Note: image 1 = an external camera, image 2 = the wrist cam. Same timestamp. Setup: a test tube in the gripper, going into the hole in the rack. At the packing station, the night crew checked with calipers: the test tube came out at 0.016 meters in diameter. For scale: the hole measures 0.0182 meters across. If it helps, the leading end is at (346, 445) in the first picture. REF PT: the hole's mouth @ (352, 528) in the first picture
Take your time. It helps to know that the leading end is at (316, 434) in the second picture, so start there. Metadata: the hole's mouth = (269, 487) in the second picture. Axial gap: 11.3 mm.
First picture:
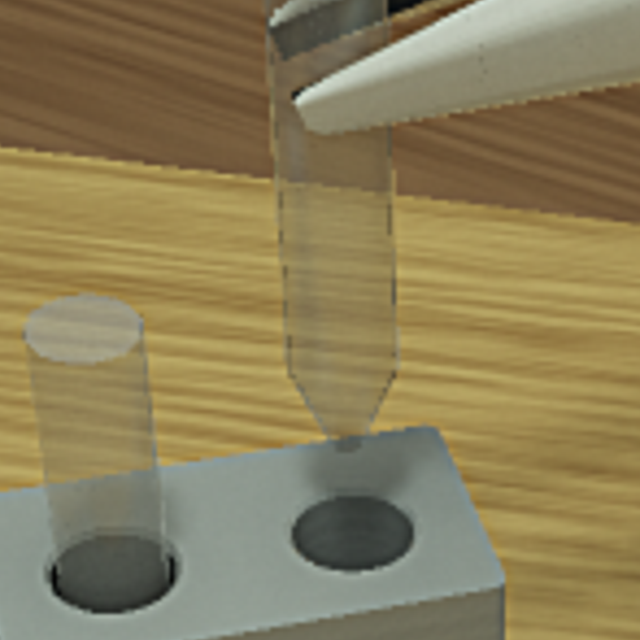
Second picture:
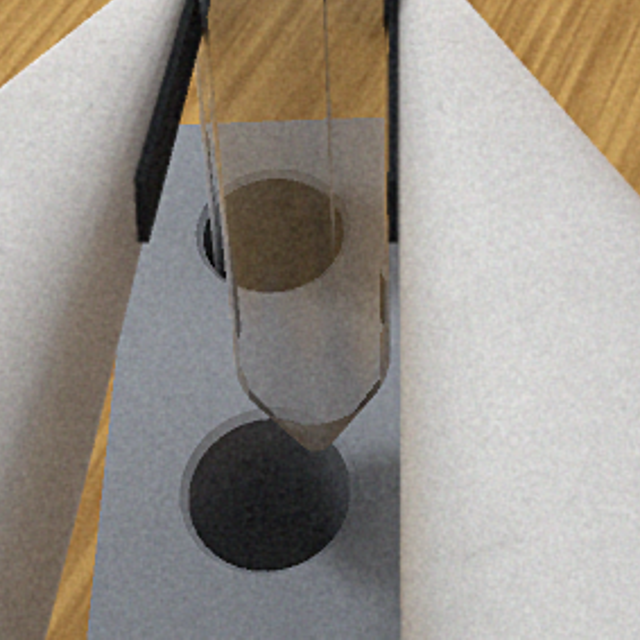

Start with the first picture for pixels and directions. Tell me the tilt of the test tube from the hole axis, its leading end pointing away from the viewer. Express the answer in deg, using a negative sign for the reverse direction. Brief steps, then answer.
Leading end at (346, 445)
50 mm back along its center line: (332, 147)
If it were straight, that would be at (332, 147)
The difference has a component of 0.0 px toward the viewer
At about 4.01 px/mm, that's 0.0 / 4.01 = 0.0 mm
Its back end leans asin(0.0 / 50) = 0° that way
Answer: 0

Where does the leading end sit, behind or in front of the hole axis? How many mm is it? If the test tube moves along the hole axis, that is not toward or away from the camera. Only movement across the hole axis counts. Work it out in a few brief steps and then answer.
The first picture: leading end at (346, 445), hole at (352, 528)
The second picture: leading end at (316, 434), hole at (269, 487)
Let g be the gap along the axis, d the offset away from the first picture's camera, and s the offset to the right in the first picture
s ≈ -0.4 mm
In the first picture it looks 12.3 mm out along the axis: 0.78 g + 0.63 d = 12.3
In the second picture it looks 5.5 mm across the axis (right is positive): 0.95 d - 0.3 s = 5.5
Solving: g = 11.2 mm, d = 5.7 mm
Answer: 5.7 mm behind
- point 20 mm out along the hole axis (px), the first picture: (347, 420)
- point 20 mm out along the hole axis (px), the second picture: (260, 381)
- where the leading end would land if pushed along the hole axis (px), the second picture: (319, 492)
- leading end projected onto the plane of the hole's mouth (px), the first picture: (348, 505)

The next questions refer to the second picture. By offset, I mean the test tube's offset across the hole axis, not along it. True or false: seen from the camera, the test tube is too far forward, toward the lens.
True
